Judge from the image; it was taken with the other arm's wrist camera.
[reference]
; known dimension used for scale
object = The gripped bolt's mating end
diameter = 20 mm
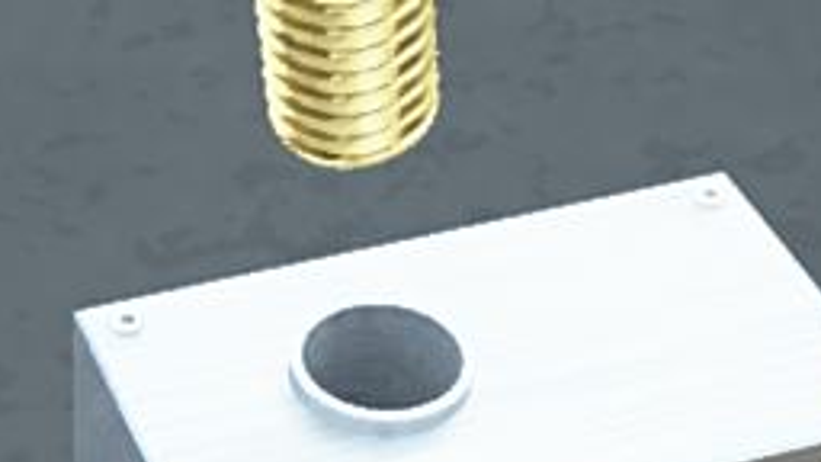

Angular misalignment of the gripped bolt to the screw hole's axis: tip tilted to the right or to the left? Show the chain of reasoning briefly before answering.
Tip at (354, 106)
10 mm back along its center line: (349, 42)
If it were straight, that would be at (364, 29)
The difference has a component of 12.6 px to the left
At about 8.96 px/mm, that's 12.6 / 8.96 = 1.4 mm
Its top leans asin(1.4 / 10) = 8° that way, so its tip points to the right
=> Right
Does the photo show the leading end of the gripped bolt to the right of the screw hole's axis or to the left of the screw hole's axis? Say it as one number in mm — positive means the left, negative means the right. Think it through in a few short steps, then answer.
Tip at (354, 106), screw hole at (382, 356)
Gap along the axis ≈ 32.3 mm
Pushed straight in, it lands at (326, 325)
Its miss has a component of 59.5 px to the left
Scale that way ≈ 7.9 px/mm
Offset = 59.5 / 7.9 = 7.5 mm
=> +7.5
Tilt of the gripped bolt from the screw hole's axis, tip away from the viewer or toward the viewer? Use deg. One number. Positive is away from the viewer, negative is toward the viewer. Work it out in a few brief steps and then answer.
If it were straight, the gripped bolt would be seen about 56° from end-on
It's seen about 44° from end-on
Its top leans 56 - 44 = 12° toward the viewer, so its tip points away from the viewer
=> +12
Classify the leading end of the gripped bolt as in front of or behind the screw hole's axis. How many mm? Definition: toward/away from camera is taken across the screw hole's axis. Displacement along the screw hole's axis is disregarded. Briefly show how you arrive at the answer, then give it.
Tip at (354, 106), screw hole at (382, 356)
Gap along the axis ≈ 32.3 mm
Pushed straight in, it lands at (326, 325)
Its miss has a component of 24.7 px away from the viewer
Scale that way ≈ 5.2 px/mm
Offset = 24.7 / 5.2 = 4.8 mm
=> Behind, 4.8 mm
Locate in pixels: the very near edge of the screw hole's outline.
(375, 411)
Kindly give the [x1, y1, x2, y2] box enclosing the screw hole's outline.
[300, 303, 464, 411]
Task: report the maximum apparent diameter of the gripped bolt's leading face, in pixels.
159 px
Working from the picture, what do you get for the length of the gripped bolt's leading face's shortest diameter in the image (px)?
117 px
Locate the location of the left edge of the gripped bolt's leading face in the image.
(277, 107)
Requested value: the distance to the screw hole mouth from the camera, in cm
28.4 cm
